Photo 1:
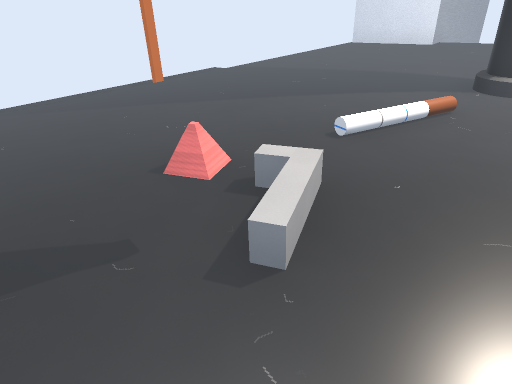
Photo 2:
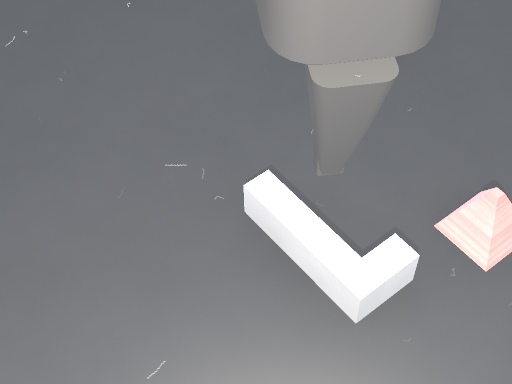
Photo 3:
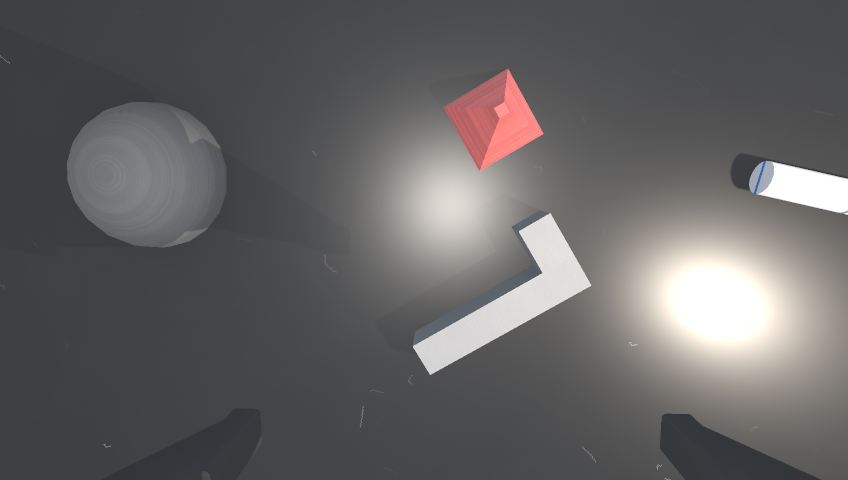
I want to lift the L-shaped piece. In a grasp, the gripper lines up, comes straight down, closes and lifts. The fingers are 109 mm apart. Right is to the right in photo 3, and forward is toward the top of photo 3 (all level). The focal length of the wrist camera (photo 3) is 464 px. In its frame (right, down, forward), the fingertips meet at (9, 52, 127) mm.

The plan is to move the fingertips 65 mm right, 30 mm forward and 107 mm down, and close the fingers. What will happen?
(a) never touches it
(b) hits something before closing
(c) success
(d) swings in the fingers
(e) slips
c

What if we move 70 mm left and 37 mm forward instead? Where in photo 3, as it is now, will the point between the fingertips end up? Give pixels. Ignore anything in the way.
(201, 293)

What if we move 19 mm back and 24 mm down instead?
(454, 445)

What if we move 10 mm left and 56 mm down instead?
(426, 353)

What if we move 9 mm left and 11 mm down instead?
(425, 408)
